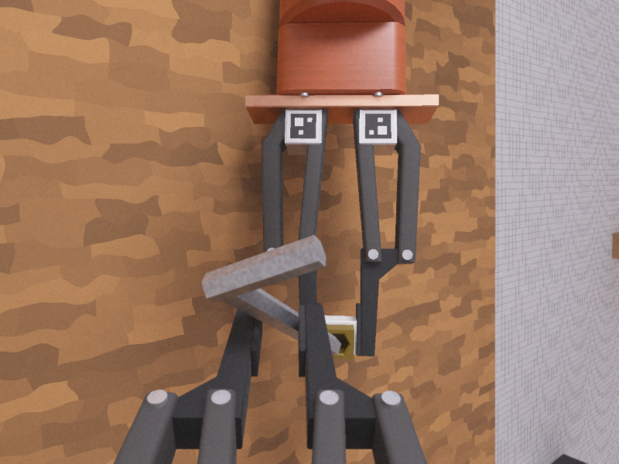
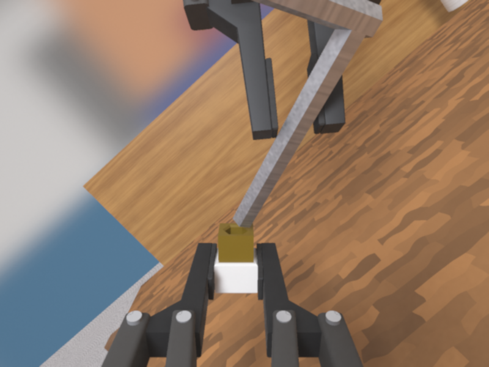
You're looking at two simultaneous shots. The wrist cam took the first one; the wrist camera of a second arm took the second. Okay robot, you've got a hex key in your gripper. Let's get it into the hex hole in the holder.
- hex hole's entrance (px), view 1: [338, 344]
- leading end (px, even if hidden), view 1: [332, 346]
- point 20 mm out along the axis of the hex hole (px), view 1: [338, 357]
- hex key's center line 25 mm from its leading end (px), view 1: [307, 332]
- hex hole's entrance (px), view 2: [236, 229]
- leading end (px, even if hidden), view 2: [242, 220]
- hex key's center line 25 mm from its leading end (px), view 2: [268, 175]
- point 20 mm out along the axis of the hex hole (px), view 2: [235, 180]
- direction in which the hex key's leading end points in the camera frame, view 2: [-0.36, 0.69, 0.63]
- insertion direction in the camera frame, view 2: [0.00, 0.96, 0.28]
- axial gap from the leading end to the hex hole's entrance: 3.7 mm
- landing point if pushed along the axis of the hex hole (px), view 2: [242, 229]
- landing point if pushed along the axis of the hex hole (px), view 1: [332, 344]

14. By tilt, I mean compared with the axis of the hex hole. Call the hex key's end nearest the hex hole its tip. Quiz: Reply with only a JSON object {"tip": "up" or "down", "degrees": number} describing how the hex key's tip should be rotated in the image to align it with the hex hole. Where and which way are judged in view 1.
{"tip": "up", "degrees": 25}

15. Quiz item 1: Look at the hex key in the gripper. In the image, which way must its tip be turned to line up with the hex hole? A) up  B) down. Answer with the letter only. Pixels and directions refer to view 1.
A

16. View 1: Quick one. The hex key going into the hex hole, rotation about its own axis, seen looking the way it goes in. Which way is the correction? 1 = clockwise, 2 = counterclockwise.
1

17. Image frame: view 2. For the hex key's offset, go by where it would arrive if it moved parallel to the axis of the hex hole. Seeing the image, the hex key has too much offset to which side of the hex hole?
The right

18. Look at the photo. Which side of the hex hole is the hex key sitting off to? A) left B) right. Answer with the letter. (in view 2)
B
